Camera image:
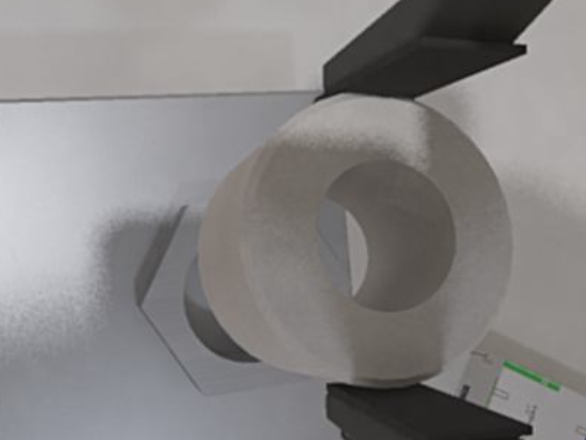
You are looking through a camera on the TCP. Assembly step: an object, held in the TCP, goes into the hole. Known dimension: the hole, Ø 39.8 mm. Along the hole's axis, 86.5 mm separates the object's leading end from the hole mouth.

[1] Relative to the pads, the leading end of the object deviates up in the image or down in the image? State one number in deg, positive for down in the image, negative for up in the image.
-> +6
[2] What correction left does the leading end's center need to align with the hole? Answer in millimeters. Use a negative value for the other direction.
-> -13.0
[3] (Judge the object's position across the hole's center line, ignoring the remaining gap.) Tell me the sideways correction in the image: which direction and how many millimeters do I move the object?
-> Right, 13.0 mm
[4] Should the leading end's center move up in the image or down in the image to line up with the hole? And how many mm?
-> 13.1 mm down
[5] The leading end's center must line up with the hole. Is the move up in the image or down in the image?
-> down
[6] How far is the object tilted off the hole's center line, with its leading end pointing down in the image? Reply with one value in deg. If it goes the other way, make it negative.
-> +6
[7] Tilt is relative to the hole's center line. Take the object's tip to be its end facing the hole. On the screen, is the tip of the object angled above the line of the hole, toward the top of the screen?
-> No
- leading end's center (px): [312, 254]
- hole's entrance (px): [250, 294]
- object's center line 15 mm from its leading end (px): [347, 245]
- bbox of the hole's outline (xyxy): [183, 226, 314, 363]
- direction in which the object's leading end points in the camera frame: [-0.27, 0.12, 0.95]
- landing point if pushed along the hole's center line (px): [207, 249]
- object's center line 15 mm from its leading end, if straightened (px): [348, 256]
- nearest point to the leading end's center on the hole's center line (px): [383, 329]
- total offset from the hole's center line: 18.4 mm
